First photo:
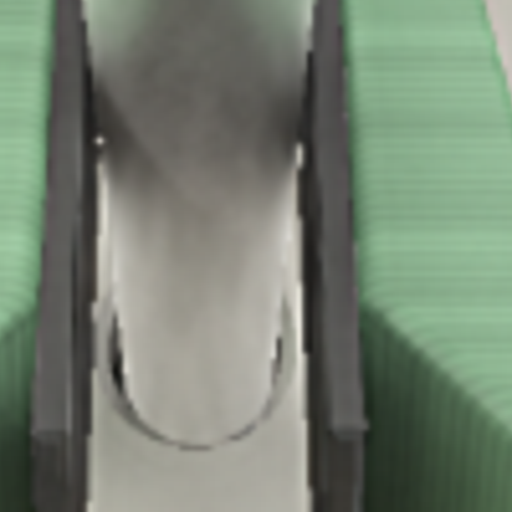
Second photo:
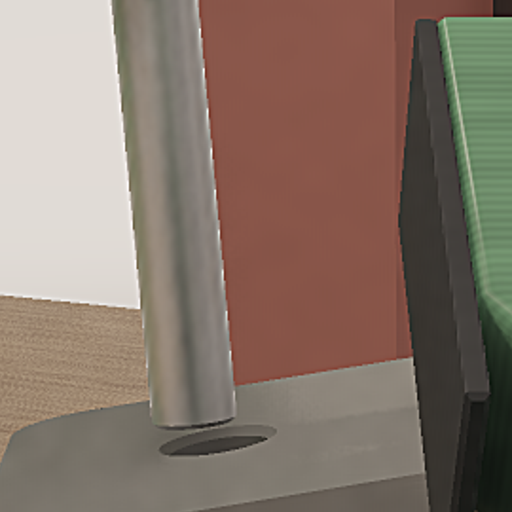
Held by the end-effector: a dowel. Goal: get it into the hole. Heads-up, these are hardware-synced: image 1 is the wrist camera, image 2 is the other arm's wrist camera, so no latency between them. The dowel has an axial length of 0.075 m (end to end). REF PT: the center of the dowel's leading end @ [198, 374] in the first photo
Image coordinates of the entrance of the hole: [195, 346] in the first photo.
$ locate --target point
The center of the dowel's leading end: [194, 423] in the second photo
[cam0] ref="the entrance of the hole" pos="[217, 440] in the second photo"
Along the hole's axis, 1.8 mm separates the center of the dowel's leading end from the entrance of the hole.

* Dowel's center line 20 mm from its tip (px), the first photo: [198, 268]
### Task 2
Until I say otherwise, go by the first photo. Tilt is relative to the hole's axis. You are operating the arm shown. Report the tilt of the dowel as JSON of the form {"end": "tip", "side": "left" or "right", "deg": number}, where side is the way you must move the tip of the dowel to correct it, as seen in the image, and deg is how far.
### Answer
{"end": "tip", "side": "left", "deg": 2}
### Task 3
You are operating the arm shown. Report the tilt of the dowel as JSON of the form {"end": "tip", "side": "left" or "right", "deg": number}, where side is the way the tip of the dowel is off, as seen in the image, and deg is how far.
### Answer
{"end": "tip", "side": "right", "deg": 2}
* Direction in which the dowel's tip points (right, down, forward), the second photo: [0.09, 0.99, 0.07]
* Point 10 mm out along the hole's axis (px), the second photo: [199, 326]
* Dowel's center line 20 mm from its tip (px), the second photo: [172, 191]
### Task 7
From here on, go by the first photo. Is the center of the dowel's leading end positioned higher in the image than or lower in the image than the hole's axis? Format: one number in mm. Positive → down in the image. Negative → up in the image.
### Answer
+2
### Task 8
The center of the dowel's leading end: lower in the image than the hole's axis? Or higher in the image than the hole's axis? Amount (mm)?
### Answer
2 mm lower
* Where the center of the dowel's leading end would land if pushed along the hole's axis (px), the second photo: [198, 444]
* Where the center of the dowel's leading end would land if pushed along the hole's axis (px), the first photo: [197, 380]
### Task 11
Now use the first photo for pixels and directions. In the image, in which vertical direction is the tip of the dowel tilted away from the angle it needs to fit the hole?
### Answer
Down
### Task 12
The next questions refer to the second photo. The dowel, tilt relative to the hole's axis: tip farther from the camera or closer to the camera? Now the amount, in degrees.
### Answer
2 degrees closer
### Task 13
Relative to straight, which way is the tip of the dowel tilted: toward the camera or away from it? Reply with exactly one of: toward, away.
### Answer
toward
